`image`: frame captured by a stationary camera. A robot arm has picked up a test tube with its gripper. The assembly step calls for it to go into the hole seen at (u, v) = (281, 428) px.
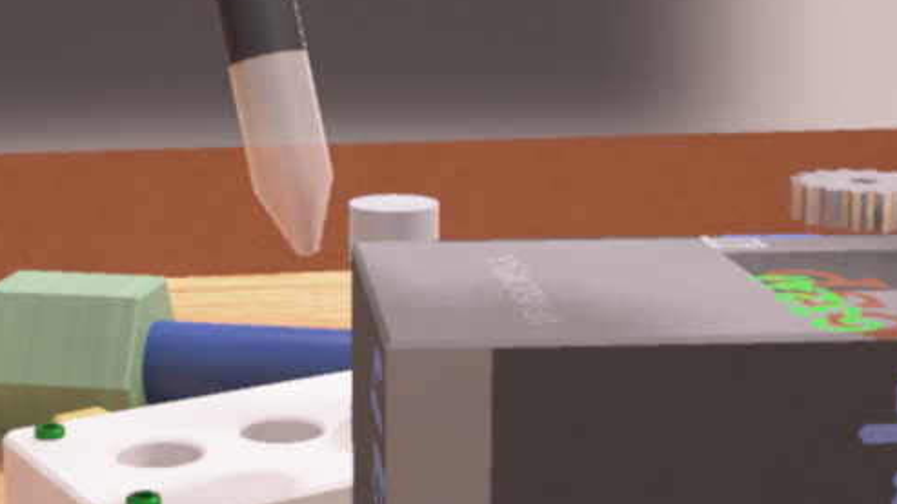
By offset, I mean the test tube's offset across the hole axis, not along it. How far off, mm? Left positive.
-3.8 mm
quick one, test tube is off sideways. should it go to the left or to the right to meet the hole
to the left
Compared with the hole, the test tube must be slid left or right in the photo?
Left
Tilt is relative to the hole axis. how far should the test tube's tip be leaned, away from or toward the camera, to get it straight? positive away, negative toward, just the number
+13°
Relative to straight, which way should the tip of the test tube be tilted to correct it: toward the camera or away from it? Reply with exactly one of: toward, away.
away
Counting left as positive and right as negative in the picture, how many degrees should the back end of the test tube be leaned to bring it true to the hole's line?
-11°
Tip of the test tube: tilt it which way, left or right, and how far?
11° to the left
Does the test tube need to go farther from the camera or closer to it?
Farther from the camera, by 6.9 mm.
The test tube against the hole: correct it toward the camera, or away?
away
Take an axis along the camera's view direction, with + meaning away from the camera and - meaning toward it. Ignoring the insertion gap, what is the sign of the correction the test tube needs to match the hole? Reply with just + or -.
+
